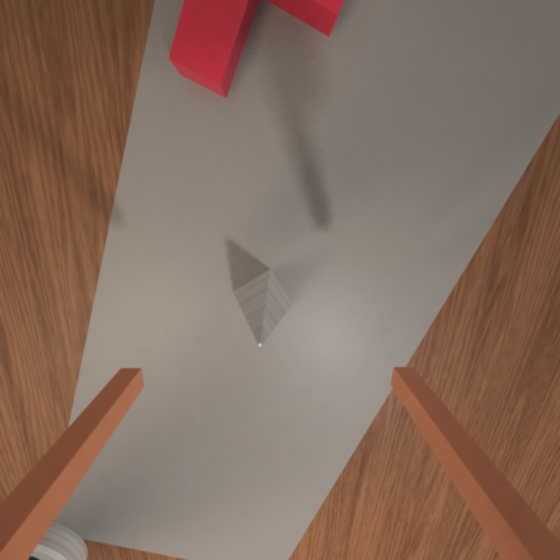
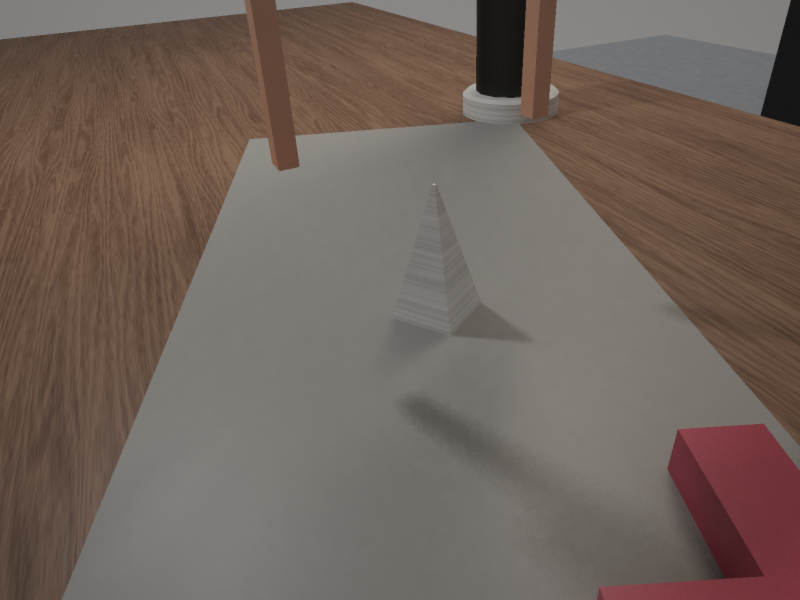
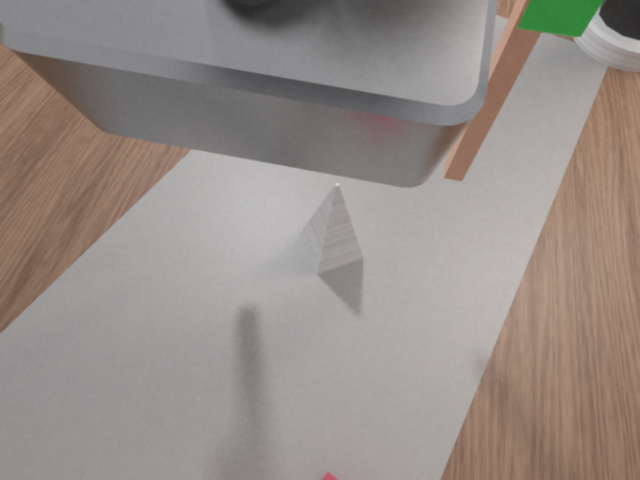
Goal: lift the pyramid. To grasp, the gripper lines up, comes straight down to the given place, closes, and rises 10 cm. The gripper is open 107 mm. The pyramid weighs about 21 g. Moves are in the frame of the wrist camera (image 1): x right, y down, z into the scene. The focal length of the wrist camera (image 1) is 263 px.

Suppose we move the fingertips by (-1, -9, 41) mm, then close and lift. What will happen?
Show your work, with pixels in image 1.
Open fingertips: (179, 334) and (361, 334)
Their height above the table: 43 mm
Way in: clear.
The fingers overlap it by 20 mm from their tips.
They meet a corner or a slope.
That's too steep for friction to hold.
Answer: It slips out as the fingers close.
